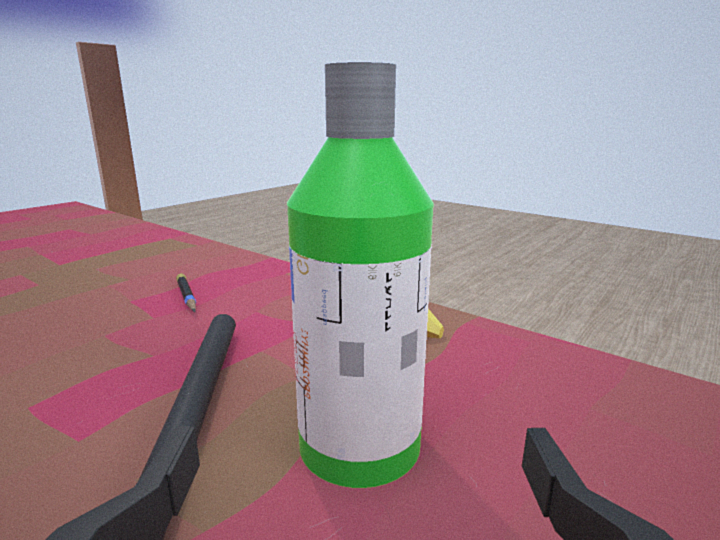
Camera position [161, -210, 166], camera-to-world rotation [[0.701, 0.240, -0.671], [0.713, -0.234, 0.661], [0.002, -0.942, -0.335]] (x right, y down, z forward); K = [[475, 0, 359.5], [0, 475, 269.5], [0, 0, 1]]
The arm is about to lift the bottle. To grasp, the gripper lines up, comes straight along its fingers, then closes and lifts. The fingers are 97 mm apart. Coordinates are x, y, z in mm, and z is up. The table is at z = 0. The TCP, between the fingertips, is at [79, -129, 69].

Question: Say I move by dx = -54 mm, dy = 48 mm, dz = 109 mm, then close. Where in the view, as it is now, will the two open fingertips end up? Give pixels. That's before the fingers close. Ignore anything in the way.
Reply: [217, 66] and [483, 67]

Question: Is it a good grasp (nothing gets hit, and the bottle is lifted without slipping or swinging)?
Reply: No
